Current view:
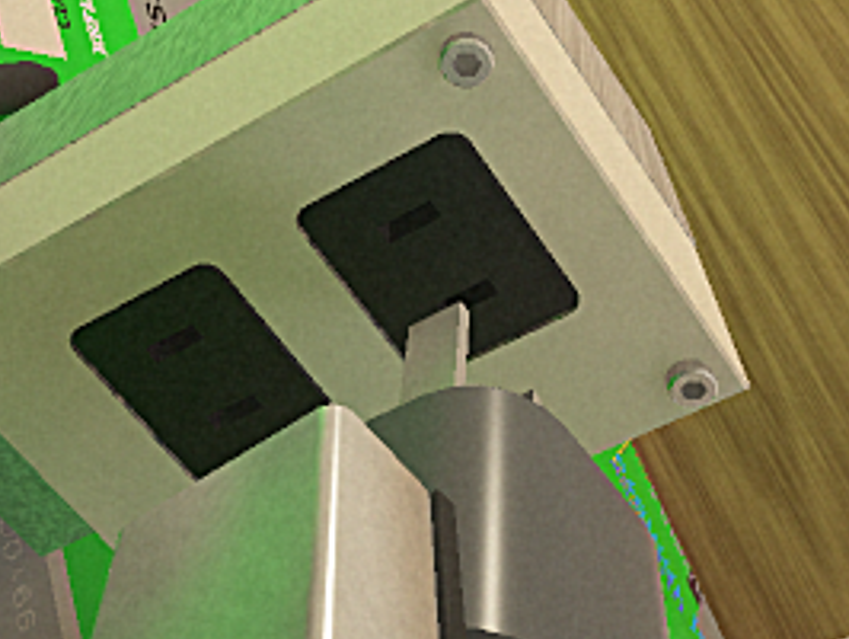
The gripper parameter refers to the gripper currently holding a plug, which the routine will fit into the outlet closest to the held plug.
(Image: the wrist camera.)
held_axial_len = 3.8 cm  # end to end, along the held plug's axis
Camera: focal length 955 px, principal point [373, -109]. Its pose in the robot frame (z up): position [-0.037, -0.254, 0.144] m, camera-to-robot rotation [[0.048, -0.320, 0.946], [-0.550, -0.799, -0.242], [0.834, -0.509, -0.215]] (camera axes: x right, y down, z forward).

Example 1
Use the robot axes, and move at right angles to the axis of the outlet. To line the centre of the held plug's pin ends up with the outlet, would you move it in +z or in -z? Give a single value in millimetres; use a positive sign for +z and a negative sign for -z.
-3.1

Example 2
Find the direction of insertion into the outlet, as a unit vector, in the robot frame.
[1.00, 0.00, 0.00]

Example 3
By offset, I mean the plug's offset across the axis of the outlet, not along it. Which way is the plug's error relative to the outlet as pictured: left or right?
Right

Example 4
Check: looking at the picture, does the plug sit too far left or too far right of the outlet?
Too far right

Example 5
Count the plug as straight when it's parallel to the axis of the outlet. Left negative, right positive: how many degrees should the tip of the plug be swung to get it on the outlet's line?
-5°

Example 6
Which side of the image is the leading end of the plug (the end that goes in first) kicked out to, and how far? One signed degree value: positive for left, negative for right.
-5°

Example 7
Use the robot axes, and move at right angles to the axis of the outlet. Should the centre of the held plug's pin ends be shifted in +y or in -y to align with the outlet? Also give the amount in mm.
+y, 1.6 mm

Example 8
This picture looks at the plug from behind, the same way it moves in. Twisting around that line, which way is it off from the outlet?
Counterclockwise.

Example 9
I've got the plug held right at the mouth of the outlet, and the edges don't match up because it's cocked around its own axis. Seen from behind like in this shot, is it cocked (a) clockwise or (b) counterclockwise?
b

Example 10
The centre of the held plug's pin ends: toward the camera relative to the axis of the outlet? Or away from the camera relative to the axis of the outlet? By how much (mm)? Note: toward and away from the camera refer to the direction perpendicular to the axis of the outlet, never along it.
toward, 0.2 mm

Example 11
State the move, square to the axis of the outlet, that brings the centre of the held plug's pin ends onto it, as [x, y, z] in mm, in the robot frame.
[0.0, 1.6, -3.1]
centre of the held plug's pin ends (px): [475, 360]
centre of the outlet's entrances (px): [438, 261]
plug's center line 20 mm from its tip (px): [466, 550]
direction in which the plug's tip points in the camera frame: [0.14, -0.33, 0.94]

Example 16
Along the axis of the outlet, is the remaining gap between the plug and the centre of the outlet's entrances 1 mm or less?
no
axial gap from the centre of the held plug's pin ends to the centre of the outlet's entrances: 15.0 mm
